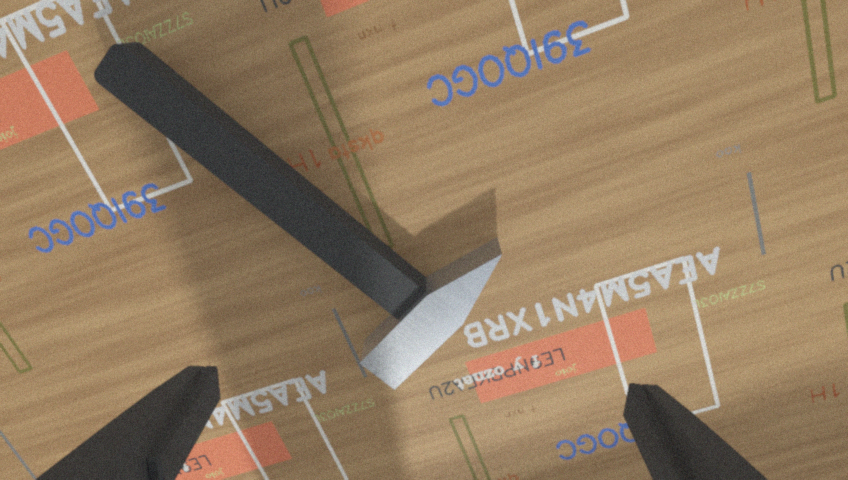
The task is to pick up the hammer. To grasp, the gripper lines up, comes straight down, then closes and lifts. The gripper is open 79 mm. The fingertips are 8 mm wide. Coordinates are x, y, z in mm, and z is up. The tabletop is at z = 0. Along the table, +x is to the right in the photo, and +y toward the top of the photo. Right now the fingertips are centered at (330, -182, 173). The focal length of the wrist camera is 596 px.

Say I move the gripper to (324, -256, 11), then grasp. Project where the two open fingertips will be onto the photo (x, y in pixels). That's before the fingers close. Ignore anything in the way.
(337, 319) and (497, 325)

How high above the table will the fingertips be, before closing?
11 mm

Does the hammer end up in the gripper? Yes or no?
Yes
